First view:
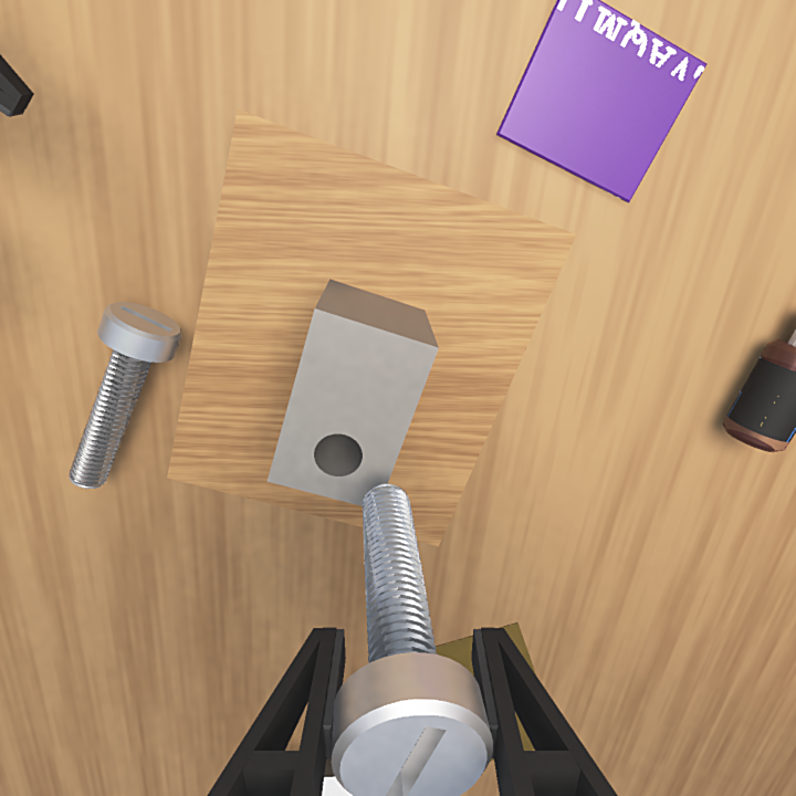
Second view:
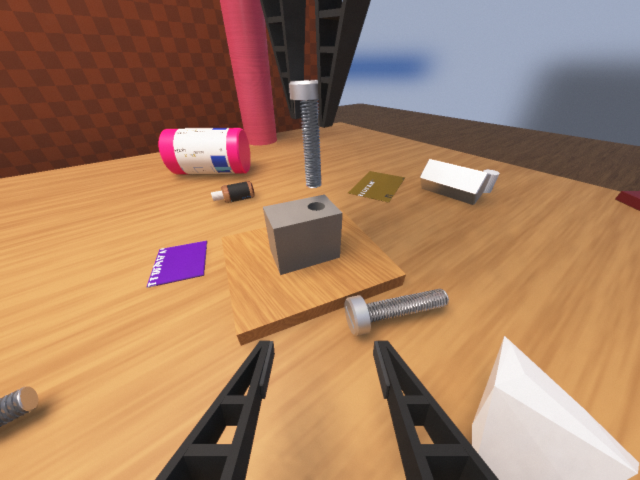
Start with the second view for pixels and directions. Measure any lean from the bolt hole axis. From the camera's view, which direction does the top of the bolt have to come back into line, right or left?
Right

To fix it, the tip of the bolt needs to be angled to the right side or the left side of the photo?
It needs to be angled to the left side.

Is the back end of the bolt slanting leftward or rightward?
It slants leftward.

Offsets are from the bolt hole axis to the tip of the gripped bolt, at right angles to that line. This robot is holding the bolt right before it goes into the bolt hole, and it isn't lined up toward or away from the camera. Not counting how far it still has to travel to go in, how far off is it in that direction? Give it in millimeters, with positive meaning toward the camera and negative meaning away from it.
-14.8 mm

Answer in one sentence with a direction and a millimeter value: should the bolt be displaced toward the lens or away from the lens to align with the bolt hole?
It should be displaced 14.8 mm toward the lens.

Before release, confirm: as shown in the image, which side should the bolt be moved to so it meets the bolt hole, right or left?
Right

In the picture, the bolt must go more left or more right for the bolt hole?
More right

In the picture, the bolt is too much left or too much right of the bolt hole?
Too much left

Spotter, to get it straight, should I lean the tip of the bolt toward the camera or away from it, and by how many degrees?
Away from the camera, 2°

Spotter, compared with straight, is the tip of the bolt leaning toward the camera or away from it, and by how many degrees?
Toward the camera, 2°

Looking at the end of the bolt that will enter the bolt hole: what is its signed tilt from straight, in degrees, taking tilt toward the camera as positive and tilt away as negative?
2°
